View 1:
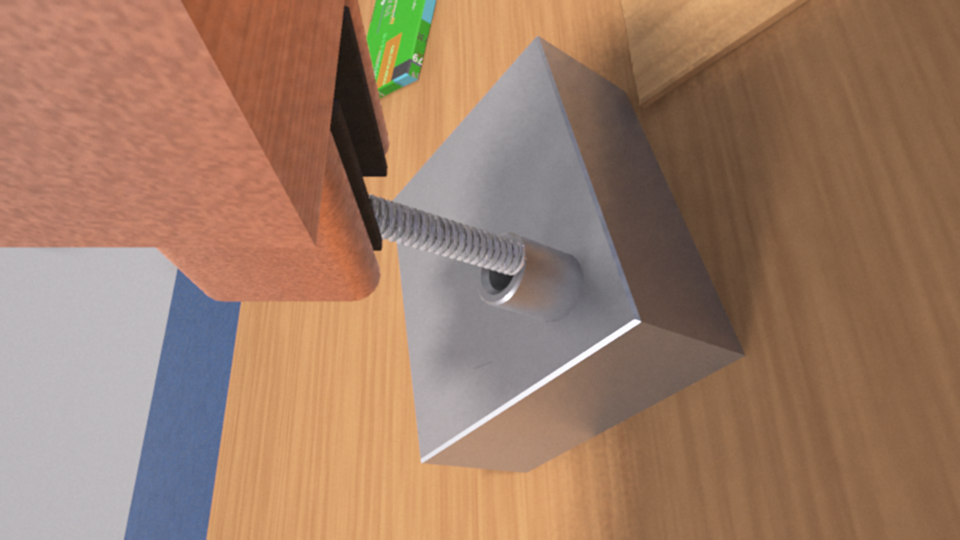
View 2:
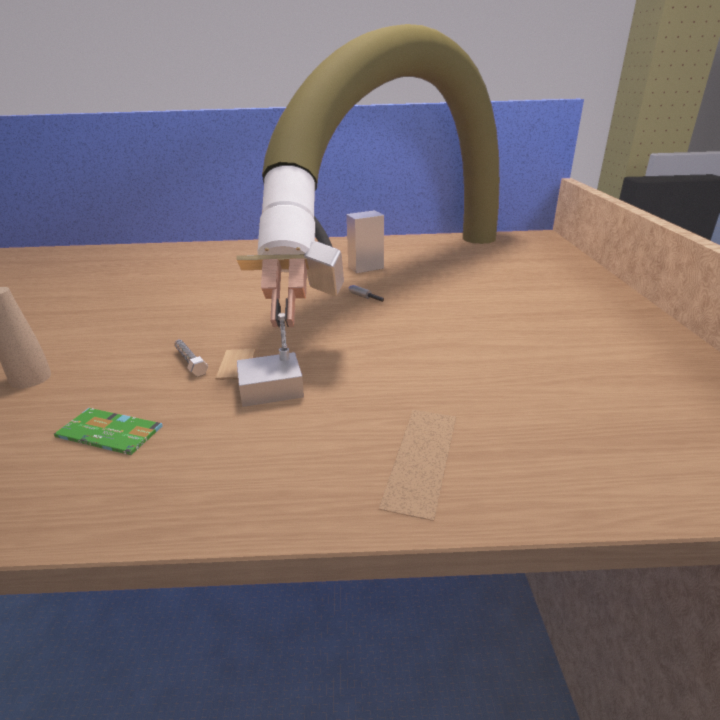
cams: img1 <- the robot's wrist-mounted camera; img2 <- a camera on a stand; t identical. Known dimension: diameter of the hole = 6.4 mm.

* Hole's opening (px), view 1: (498, 267)
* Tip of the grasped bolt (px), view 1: (515, 258)
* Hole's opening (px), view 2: (283, 349)
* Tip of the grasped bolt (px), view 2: (284, 347)
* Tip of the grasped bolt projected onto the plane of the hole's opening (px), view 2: (284, 347)
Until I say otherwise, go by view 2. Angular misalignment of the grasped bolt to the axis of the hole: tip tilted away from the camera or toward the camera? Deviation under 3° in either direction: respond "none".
none
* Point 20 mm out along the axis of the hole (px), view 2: (281, 332)
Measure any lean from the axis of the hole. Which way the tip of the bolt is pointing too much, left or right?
It points too much to the left.
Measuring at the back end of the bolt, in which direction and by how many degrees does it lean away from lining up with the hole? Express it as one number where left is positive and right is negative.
-2°
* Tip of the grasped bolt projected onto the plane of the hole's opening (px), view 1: (516, 259)
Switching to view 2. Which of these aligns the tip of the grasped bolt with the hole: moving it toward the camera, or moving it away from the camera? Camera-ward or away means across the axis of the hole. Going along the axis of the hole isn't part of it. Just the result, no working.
Toward
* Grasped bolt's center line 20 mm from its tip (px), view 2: (283, 331)
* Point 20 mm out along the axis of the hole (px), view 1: (378, 227)
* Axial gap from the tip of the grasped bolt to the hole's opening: 0.2 mm
